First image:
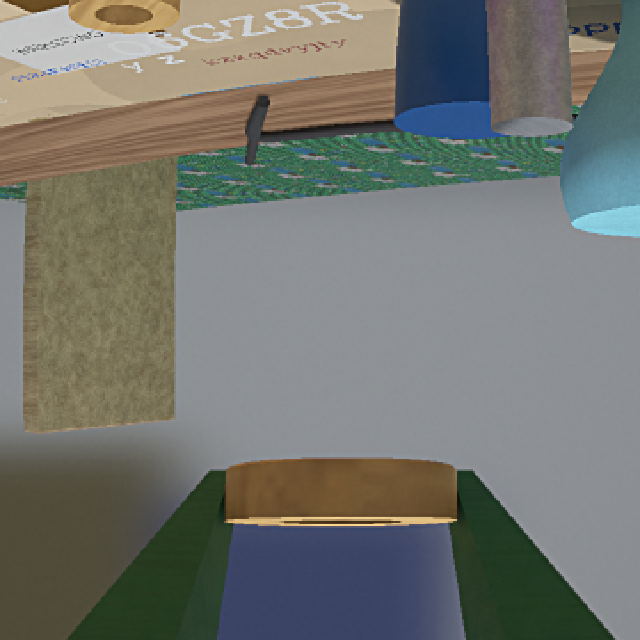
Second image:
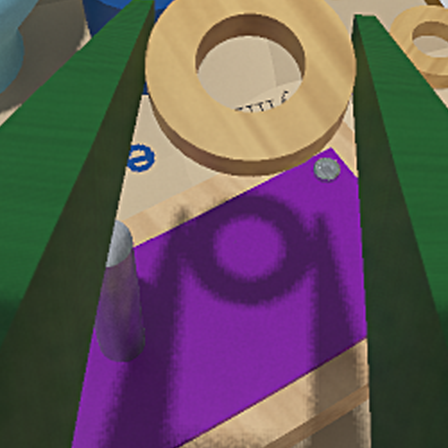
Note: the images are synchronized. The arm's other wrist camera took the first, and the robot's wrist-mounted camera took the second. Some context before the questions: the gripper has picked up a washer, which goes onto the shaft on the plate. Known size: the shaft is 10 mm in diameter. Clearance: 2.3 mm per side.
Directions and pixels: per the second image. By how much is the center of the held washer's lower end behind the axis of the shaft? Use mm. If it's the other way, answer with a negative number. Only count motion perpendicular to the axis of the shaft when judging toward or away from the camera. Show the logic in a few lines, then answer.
The second image: leading end at (249, 82), shaft at (104, 241)
The first image: leading end at (340, 469), shaft at (532, 127)
Let g be the gap along the axis, d the offset away from the second image's camera, and s the offset to the right in the second image
s ≈ 23.3 mm
In the second image it looks 18.3 mm out along the axis: 0.5 g + 0.86 d - 0.13 s = 18.3
In the first image it looks 40.0 mm out along the axis: 0.97 g + 0.23 d - 0.02 s = 40.0
Solving: g = 41.6 mm, d = 0.6 mm
Final answer: 0.6
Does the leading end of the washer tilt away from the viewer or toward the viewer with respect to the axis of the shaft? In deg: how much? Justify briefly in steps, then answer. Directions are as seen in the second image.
Leading end at (249, 82)
10 mm back along its center line: (251, 48)
If it were straight, that would be at (252, 33)
The difference has a component of 13.7 px toward the viewer
At about 5.78 px/mm, that's 13.7 / 5.78 = 2.4 mm
Its back end leans asin(2.4 / 10) = 14° that way, so its leading end points away from the viewer
Final answer: 14 degrees away
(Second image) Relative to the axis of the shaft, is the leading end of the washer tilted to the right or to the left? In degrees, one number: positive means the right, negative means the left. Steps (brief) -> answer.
Leading end at (249, 82)
10 mm back along its center line: (251, 48)
If it were straight, that would be at (252, 33)
The difference has a component of 3.0 px to the left
At about 7.7 px/mm, that's 3.0 / 7.7 = 0.4 mm
Its back end leans asin(0.4 / 10) = 2° that way, so its leading end points to the right
Final answer: 2
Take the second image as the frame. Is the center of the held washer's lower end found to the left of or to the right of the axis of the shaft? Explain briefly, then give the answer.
Leading end at (249, 82), shaft at (104, 241)
Gap along the axis ≈ 41.3 mm
Pushed straight on, it lands at (238, 232)
Its miss has a component of 134.8 px to the right
Scale that way ≈ 5.78 px/mm
Offset = 134.8 / 5.78 = 23.3 mm
Final answer: Right
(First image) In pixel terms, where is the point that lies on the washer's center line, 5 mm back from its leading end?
(341, 510)
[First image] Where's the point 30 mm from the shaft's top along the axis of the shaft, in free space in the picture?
(535, 377)
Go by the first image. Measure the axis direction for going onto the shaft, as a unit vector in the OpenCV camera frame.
[0.00, -1.00, 0.03]
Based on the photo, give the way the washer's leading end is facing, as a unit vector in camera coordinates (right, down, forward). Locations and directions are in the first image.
[0.00, -0.96, 0.27]
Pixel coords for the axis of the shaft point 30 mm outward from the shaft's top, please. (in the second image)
(87, 140)
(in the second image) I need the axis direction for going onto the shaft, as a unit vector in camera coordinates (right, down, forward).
[-0.05, 0.69, 0.72]
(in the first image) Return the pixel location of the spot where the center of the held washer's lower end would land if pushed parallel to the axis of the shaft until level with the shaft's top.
(340, 132)
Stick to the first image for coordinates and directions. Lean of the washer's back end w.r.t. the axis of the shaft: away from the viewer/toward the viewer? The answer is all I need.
Toward
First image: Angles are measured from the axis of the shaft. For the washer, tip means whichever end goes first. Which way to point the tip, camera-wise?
Toward the camera.
